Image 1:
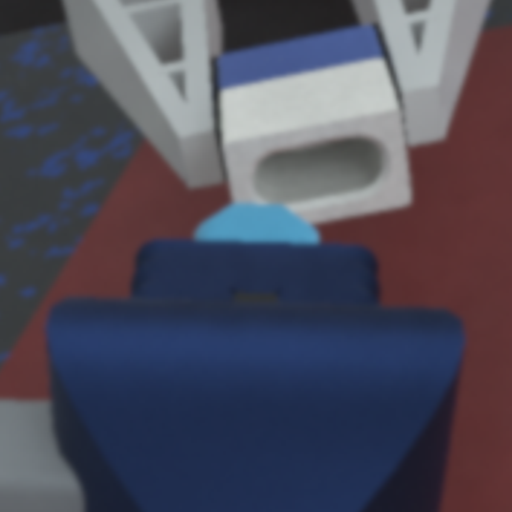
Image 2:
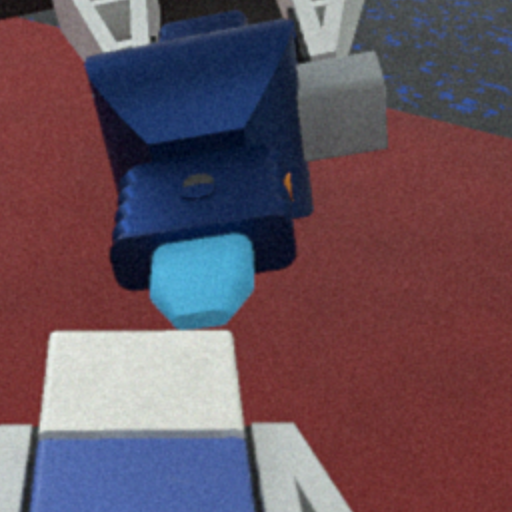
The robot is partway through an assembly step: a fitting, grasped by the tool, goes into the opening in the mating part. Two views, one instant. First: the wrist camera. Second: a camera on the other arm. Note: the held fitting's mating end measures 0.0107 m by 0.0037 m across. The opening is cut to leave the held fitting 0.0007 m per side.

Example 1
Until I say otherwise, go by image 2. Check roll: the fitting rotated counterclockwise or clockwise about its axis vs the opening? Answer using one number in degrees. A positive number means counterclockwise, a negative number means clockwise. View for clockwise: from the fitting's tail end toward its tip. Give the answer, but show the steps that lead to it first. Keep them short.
Across its tip, its midline runs from [173, 323] to [229, 316]
Matched to the opening, that would run from [173, 319] to [229, 320]
So it's rolled about 12° clockwise
So: -12
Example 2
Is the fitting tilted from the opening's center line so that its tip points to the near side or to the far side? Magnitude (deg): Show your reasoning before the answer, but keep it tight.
Tip at [201, 320]
50 mm back along its center line: [204, 107]
If it were straight, that would be at [182, 106]
The difference has a component of 2.1 px to the far side
At about 7.01 px/mm, that's 2.1 / 7.01 = 0.3 mm
Its tail end leans asin(0.3 / 50) = 0° that way
So: 0 degrees
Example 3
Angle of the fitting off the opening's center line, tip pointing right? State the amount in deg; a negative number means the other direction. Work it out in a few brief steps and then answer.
Tip at [201, 320]
50 mm back along its center line: [204, 107]
If it were straight, that would be at [182, 106]
The difference has a component of 22.3 px right
At about 7.37 px/mm, that's 22.3 / 7.37 = 3.0 mm
Its tail end leans asin(3.0 / 50) = 3° that way, so its tip points left
So: -3
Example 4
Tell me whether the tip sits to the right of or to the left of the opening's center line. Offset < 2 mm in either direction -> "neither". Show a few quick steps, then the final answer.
Tip at [201, 320], opening at [141, 372]
Gap along the axis ≈ 7.3 mm
Pushed straight in, it lands at [205, 366]
Its miss has a component of 64.1 px right
Scale that way ≈ 10.91 px/mm
Offset = 64.1 / 10.91 = 5.9 mm
So: Right
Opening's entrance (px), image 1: [318, 174]
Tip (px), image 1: [257, 213]
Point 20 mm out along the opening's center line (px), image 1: [337, 275]
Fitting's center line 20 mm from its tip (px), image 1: [254, 328]
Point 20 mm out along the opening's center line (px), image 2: [140, 256]
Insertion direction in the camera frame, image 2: [0.02, 0.64, -0.76]
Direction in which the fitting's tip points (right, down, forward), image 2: [-0.04, 0.64, -0.77]
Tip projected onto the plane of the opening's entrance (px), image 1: [254, 179]
